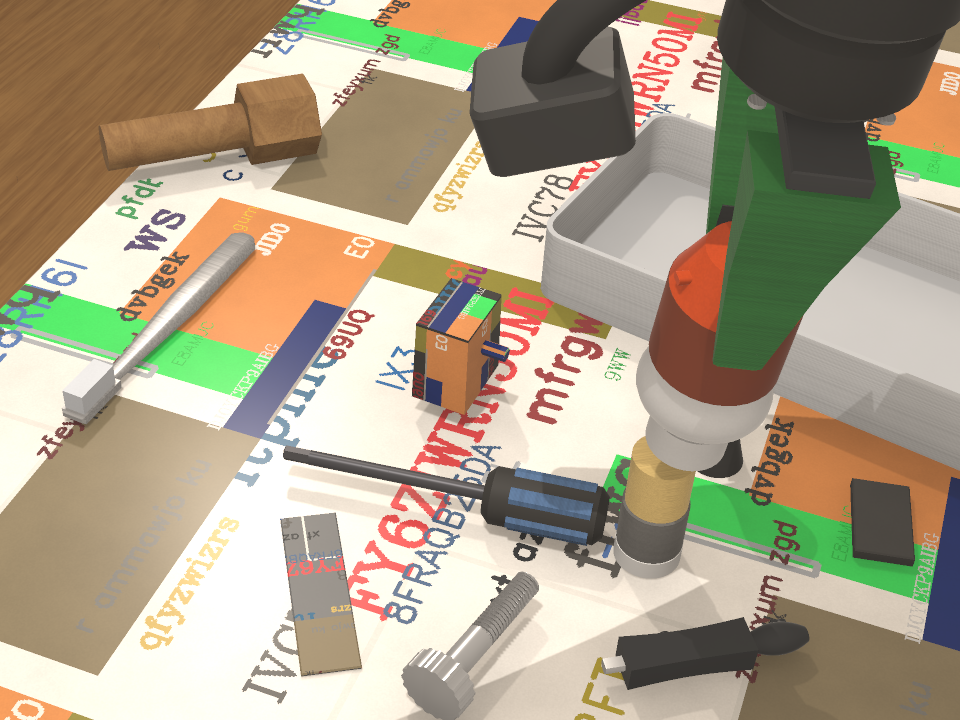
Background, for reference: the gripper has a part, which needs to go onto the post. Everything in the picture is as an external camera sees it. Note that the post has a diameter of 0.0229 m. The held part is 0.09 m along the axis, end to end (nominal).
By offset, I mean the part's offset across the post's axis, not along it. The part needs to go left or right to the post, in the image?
Left
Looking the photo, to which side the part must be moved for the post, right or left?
Left
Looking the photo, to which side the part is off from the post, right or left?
Right
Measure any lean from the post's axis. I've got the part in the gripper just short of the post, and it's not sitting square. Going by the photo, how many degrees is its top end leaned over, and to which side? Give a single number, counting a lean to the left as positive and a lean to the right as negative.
-5.1°
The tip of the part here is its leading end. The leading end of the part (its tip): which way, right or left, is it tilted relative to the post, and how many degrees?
Left, 5.1°
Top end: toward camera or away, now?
toward
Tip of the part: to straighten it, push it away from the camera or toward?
Toward
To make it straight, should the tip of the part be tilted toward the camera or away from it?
The tip should be tilted 5.0° toward the camera.
